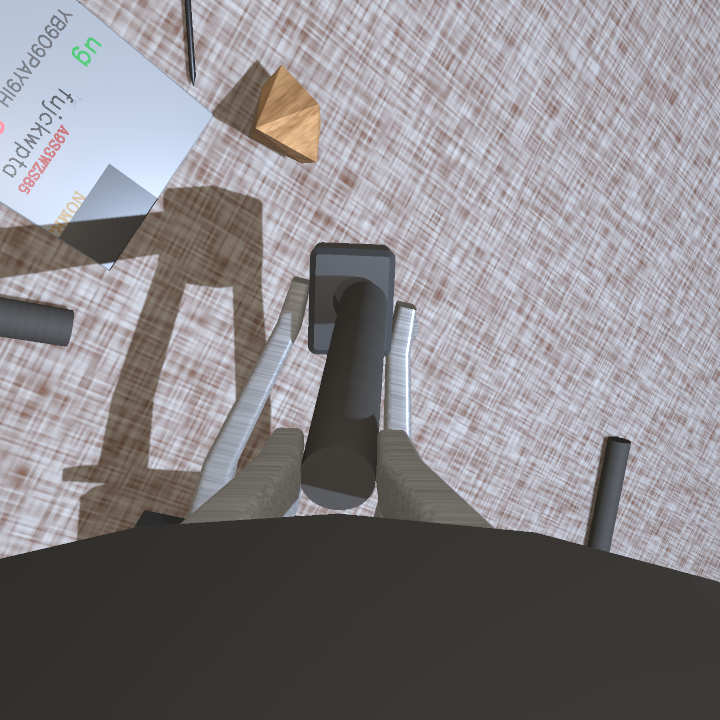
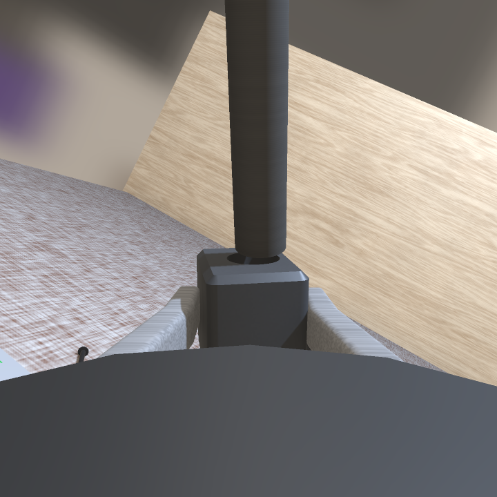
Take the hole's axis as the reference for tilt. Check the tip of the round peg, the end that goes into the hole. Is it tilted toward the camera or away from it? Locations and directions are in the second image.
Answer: Away from it
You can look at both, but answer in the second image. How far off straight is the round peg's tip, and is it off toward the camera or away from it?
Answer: 14°, away from the camera
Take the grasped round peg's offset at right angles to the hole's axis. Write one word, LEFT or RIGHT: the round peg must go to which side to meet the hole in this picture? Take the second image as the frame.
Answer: LEFT
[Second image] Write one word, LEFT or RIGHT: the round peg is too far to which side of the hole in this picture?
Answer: RIGHT
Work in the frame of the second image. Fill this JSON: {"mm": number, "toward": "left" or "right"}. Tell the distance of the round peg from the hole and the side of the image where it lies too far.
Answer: {"mm": 2, "toward": "right"}
